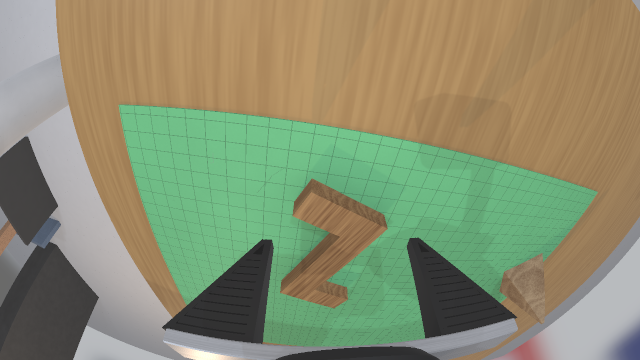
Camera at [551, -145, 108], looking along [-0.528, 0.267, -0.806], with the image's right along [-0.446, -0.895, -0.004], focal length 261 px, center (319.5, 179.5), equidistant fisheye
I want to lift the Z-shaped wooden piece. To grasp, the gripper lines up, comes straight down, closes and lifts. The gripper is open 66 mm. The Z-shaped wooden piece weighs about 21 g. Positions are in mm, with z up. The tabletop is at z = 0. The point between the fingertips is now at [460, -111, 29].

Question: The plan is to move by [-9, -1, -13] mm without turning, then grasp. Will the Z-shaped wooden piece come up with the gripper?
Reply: No
